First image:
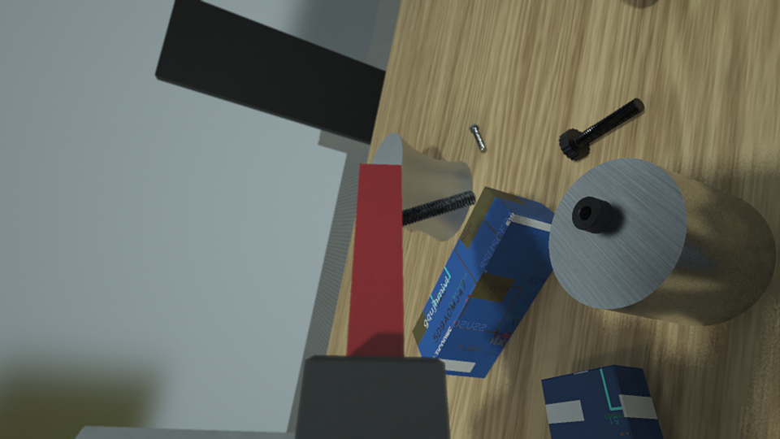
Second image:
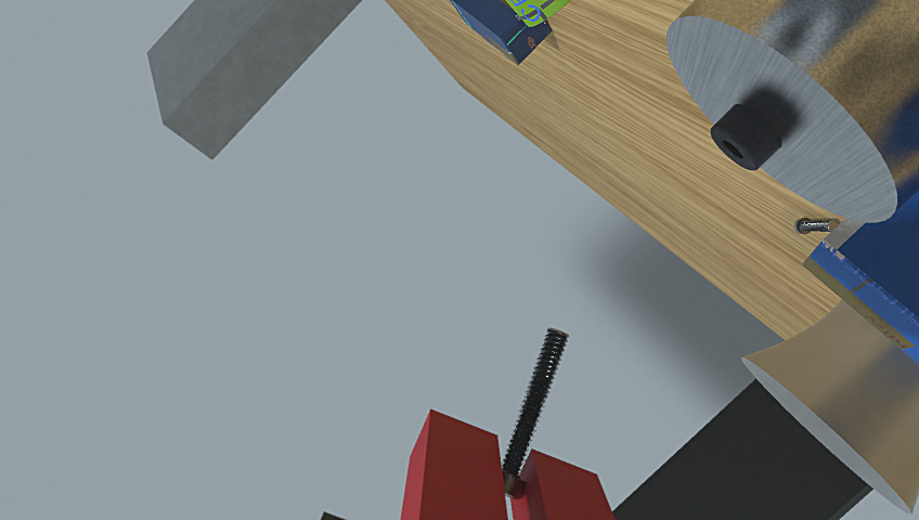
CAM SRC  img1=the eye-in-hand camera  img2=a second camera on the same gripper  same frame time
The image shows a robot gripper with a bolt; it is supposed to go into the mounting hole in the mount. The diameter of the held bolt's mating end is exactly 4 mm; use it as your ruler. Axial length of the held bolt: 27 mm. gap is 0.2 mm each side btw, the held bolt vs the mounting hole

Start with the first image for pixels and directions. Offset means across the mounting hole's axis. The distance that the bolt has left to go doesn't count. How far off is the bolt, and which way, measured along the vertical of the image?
5 mm toward the bottom
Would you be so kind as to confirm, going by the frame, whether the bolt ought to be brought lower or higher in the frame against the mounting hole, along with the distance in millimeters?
Higher, 5 mm
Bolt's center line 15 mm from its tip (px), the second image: (528, 418)
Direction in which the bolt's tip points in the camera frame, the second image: [0.36, -0.91, 0.22]
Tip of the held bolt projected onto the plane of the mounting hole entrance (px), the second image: (748, 148)
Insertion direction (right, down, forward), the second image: [0.70, -0.70, -0.09]
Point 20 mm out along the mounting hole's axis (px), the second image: (646, 233)
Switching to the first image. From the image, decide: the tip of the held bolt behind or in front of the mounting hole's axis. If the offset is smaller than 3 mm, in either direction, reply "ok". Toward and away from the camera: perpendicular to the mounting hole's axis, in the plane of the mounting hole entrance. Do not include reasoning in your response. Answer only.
In front
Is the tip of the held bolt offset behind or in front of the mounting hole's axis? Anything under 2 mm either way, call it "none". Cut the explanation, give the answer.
In front
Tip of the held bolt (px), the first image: (472, 197)
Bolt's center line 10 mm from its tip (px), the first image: (437, 208)
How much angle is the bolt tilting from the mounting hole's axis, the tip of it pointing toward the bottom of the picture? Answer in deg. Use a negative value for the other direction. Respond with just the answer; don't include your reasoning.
-29
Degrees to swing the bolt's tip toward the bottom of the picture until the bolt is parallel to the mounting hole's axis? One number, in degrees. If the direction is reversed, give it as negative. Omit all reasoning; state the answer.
29
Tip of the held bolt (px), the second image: (558, 331)
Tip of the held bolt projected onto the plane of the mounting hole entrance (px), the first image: (594, 232)
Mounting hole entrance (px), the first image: (584, 212)
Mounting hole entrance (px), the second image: (732, 150)
